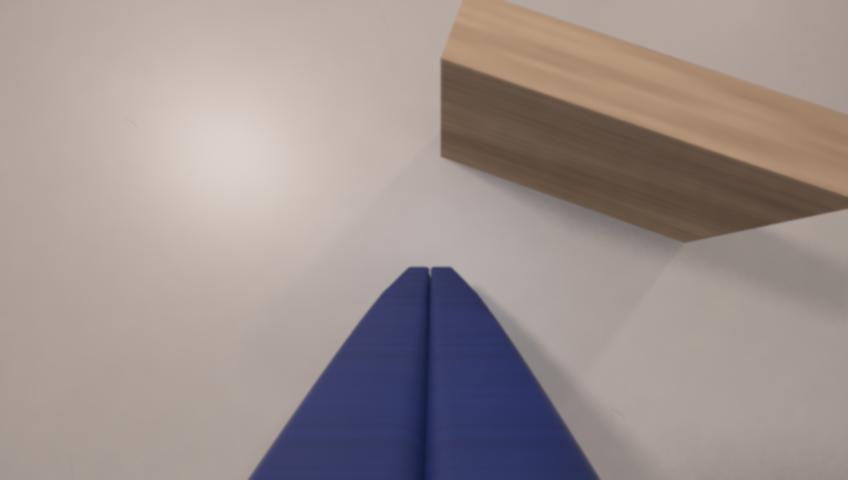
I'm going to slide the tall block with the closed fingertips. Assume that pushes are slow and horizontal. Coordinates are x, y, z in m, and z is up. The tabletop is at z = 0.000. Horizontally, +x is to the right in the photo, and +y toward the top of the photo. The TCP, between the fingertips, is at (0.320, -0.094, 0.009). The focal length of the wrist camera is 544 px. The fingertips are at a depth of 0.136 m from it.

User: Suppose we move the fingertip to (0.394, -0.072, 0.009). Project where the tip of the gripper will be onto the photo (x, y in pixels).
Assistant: (727, 200)

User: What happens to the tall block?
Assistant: It slides, and turns counterclockwise by about 20° (seen from above).
